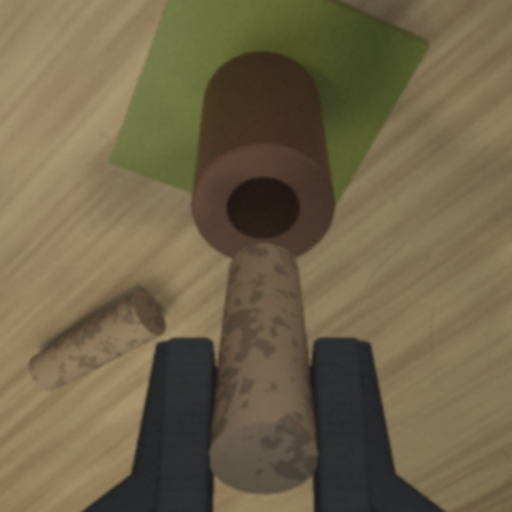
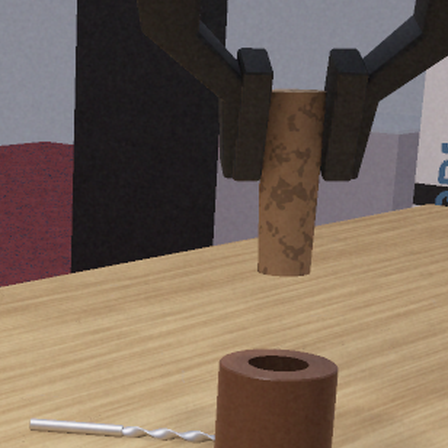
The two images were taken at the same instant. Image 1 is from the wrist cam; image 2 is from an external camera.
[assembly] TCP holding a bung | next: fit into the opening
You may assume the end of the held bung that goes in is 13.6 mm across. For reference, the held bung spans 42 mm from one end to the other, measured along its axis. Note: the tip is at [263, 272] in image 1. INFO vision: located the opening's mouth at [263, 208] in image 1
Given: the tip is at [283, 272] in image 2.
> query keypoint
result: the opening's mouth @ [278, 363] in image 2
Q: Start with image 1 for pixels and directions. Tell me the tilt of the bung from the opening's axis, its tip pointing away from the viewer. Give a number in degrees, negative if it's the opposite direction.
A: 1
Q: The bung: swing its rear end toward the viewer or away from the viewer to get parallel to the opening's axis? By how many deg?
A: Away, 1°
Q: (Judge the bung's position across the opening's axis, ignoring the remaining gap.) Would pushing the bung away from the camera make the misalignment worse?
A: No
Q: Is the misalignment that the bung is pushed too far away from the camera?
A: No
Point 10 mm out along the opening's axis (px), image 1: [263, 238]
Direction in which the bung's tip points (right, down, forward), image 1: [0.00, -0.60, 0.80]
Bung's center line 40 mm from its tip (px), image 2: [293, 98]
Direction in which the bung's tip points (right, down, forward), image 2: [0.00, 0.96, 0.29]
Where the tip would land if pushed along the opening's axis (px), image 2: [277, 362]
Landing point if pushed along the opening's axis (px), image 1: [262, 203]
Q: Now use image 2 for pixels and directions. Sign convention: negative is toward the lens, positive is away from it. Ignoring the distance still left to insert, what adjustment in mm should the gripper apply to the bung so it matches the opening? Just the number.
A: -1
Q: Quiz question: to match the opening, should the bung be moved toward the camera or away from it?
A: Toward it
